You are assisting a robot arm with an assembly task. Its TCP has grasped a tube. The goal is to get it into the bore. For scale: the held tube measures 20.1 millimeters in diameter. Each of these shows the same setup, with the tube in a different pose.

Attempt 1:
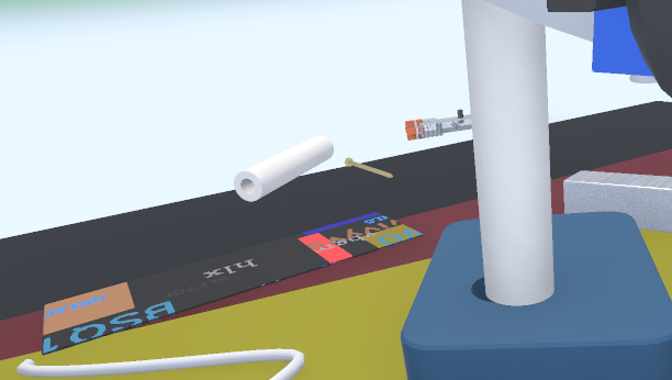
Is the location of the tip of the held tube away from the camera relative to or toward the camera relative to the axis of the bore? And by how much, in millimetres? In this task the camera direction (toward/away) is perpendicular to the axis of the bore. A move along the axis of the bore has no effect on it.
toward, 4.2 mm

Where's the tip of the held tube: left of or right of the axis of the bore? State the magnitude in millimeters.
right, 3.7 mm

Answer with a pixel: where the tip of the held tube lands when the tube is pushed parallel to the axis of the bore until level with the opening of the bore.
x=519, y=291

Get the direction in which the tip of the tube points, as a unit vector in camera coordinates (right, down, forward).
[0.09, 0.92, 0.38]

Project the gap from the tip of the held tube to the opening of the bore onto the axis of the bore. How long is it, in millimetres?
0.3 mm

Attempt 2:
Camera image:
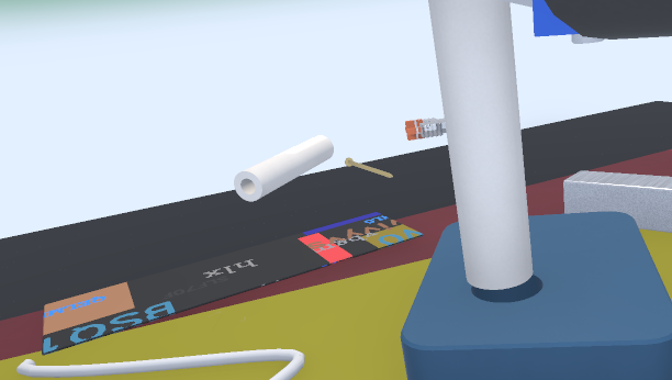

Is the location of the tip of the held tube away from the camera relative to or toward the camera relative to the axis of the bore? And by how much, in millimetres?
away, 1.6 mm

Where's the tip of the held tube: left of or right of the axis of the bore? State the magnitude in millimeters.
left, 1.9 mm

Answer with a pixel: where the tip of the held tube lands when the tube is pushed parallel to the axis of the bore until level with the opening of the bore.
x=500, y=284

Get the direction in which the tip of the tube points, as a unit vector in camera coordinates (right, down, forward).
[0.13, 0.90, 0.41]

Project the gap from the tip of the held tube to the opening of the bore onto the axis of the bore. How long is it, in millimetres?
3.5 mm

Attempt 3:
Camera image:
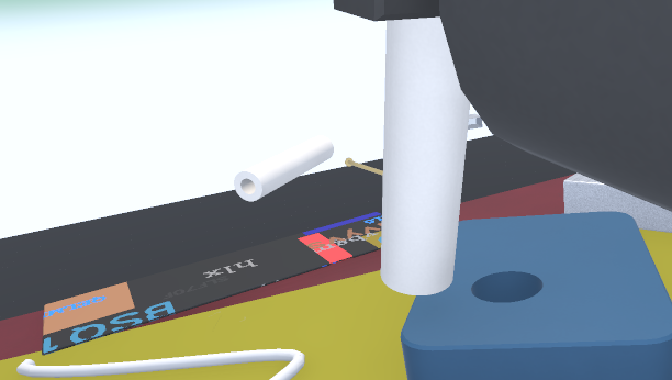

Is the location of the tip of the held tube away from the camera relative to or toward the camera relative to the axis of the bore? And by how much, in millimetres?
toward, 10.4 mm

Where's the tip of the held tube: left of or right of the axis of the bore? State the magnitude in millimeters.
left, 25.5 mm

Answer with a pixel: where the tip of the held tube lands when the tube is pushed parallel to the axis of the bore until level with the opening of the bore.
x=422, y=311

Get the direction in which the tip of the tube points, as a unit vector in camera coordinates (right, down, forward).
[-0.09, 0.85, 0.52]

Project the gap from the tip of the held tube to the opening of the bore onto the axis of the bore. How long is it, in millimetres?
11.5 mm

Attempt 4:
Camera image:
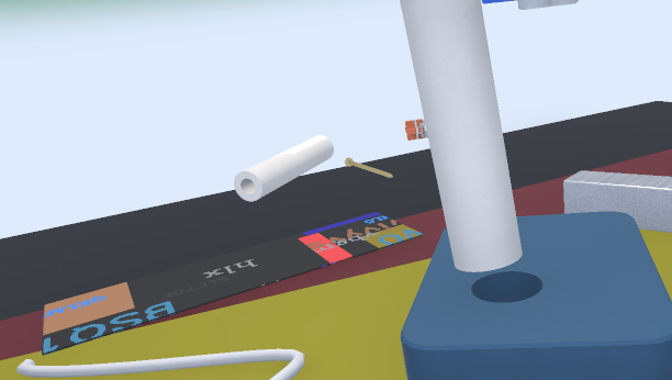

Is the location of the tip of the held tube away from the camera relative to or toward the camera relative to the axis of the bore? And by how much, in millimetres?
toward, 1.9 mm

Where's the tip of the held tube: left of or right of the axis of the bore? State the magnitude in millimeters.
left, 4.7 mm

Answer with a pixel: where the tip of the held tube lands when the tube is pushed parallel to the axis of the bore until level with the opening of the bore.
x=491, y=290

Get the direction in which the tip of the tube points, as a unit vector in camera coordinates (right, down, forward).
[0.19, 0.92, 0.33]

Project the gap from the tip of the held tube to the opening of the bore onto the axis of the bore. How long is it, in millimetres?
10.3 mm

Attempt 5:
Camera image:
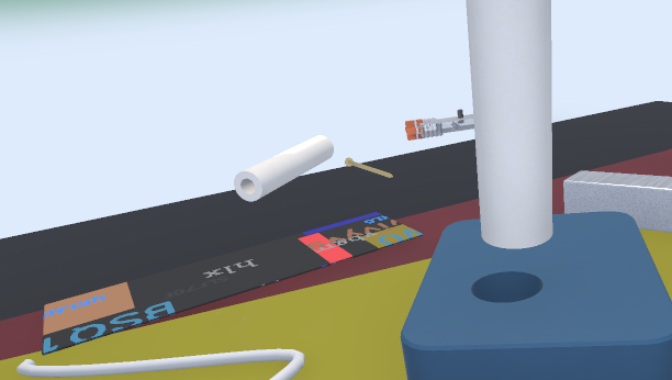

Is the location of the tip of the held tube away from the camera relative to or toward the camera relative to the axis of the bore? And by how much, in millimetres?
toward, 3.4 mm

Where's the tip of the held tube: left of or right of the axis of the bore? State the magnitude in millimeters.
right, 4.1 mm

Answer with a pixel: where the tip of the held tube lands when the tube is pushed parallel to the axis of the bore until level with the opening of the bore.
x=521, y=290

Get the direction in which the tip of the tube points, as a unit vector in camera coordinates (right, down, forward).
[0.08, 0.89, 0.46]

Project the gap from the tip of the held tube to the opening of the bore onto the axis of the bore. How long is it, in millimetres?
18.0 mm

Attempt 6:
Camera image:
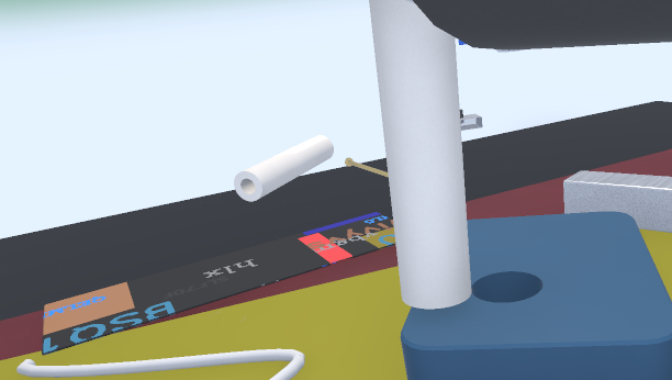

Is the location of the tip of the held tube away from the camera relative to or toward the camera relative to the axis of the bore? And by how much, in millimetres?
toward, 7.9 mm

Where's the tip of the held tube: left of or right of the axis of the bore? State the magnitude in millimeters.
left, 20.8 mm

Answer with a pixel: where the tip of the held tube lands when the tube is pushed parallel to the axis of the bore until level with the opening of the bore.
x=438, y=305

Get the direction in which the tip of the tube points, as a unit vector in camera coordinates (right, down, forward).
[0.07, 0.93, 0.35]

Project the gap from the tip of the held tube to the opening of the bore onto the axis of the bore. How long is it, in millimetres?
3.6 mm
